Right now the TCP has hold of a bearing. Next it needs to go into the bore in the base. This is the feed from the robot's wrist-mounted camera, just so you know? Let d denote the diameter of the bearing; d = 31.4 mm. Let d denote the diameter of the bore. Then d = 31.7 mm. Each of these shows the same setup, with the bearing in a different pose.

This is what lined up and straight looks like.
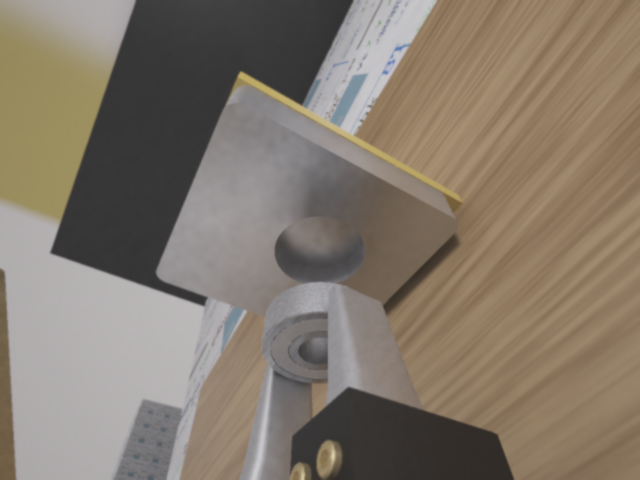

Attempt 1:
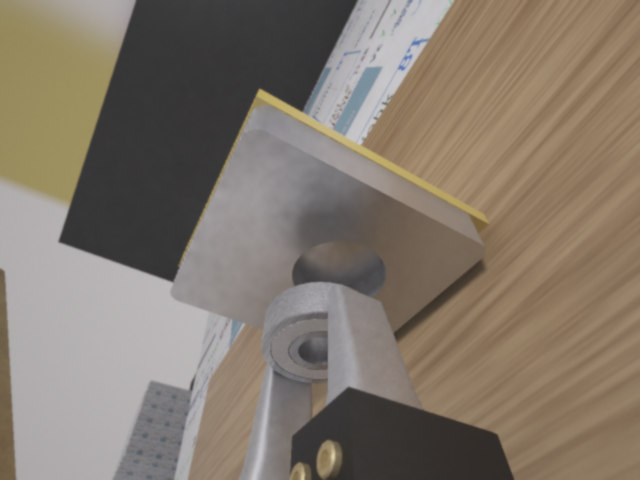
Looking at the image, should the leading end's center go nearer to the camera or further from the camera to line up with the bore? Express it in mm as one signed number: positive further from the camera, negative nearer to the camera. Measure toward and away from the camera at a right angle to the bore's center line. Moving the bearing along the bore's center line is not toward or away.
4.0
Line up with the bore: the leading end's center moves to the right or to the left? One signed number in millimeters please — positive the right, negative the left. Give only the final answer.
6.0
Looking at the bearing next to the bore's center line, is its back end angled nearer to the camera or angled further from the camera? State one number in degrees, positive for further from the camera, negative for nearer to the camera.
-2
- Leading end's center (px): (320, 321)
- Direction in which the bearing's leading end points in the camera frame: [-0.01, -0.62, 0.79]

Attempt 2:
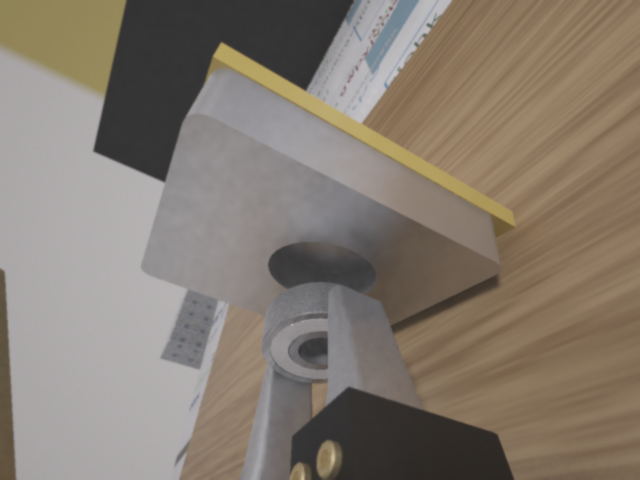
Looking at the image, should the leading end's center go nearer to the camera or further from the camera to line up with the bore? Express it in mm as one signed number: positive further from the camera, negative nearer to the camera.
-6.7
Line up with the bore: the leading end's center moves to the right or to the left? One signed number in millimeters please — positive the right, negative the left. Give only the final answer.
-1.7
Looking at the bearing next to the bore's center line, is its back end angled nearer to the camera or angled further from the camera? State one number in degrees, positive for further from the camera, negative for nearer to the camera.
-16
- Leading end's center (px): (320, 321)
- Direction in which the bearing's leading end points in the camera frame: [-0.01, -0.62, 0.79]

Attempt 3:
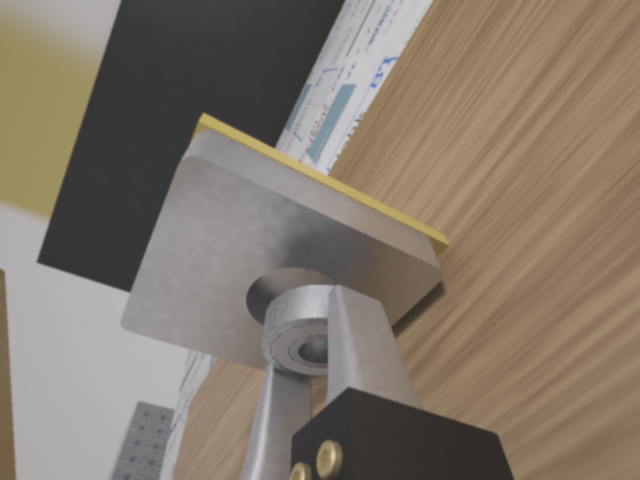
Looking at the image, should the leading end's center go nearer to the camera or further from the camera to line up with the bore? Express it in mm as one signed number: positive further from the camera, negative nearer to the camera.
7.6
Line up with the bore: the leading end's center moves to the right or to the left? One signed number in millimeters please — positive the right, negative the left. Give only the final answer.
-7.9
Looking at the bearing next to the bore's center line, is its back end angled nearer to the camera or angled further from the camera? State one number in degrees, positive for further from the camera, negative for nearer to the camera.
5
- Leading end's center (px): (320, 319)
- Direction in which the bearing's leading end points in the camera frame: [0.02, -0.69, 0.72]

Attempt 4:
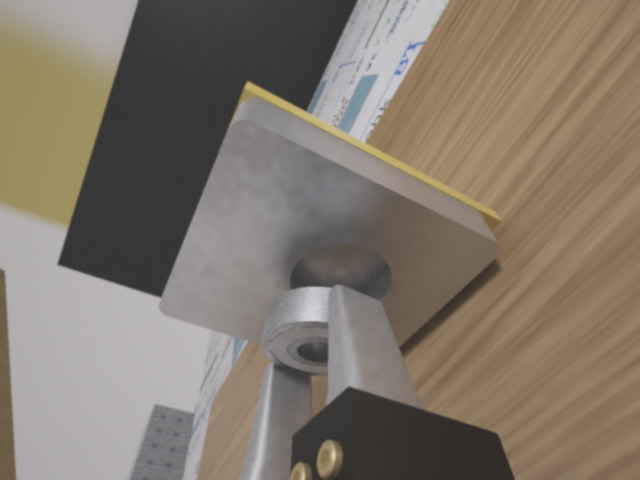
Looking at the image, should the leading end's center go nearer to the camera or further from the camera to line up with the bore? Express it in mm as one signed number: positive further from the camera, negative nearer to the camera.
-1.3
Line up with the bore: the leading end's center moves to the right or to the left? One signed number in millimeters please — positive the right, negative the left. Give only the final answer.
6.0
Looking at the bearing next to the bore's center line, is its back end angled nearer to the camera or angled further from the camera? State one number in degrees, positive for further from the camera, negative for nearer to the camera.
9
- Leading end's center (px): (322, 319)
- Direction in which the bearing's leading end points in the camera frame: [0.09, -0.73, 0.68]

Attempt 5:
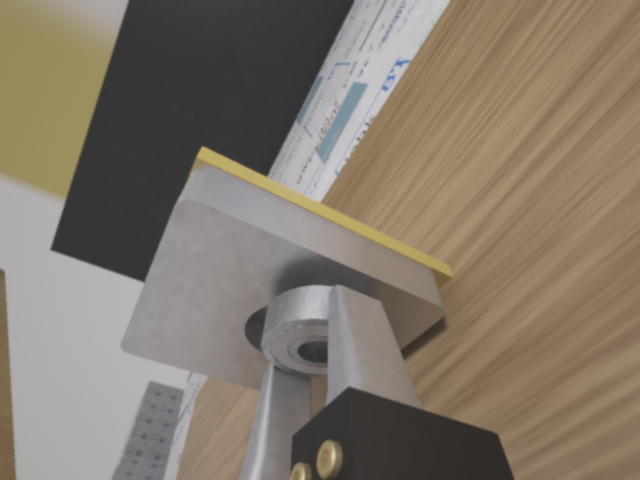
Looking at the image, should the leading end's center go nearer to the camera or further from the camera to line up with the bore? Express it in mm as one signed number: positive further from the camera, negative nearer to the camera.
15.3
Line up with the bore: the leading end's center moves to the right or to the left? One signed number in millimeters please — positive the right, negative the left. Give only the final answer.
-8.2
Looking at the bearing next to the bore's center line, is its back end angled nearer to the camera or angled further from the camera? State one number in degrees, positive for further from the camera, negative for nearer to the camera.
4
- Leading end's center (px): (321, 319)
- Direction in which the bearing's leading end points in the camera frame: [0.06, -0.71, 0.71]

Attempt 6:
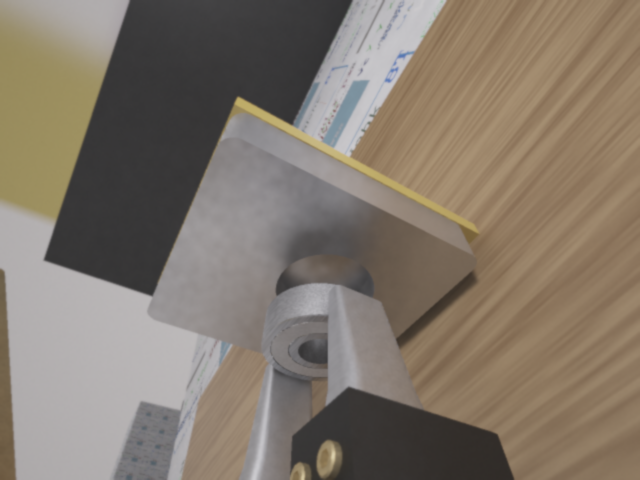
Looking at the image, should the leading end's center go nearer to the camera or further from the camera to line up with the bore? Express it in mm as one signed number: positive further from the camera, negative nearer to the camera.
3.1
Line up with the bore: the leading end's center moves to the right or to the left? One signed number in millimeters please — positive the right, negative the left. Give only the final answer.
1.5
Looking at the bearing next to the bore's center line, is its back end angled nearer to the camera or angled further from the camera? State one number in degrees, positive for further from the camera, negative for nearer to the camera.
3
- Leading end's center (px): (320, 320)
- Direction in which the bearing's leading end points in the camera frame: [0.02, -0.66, 0.75]

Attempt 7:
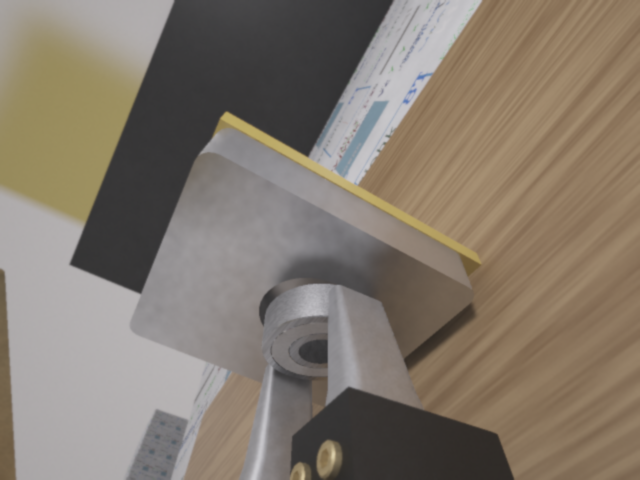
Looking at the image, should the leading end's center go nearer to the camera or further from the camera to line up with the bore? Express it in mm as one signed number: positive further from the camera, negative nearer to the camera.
4.4
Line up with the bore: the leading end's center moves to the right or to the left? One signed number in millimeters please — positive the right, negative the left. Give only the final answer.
-3.0
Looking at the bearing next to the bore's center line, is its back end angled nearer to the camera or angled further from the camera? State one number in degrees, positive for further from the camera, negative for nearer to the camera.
6
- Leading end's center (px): (320, 320)
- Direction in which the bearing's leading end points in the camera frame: [-0.01, -0.67, 0.74]
